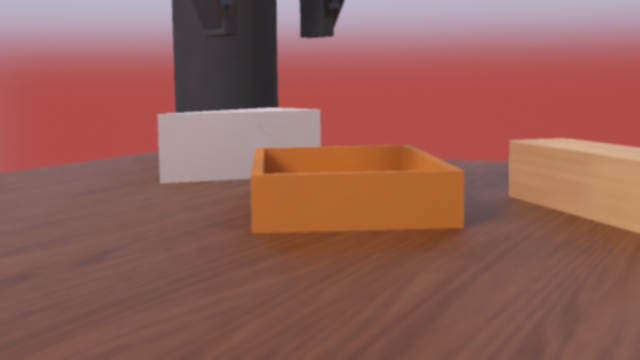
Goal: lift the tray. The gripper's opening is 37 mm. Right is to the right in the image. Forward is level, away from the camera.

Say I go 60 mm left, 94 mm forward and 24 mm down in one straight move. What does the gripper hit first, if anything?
Nothing
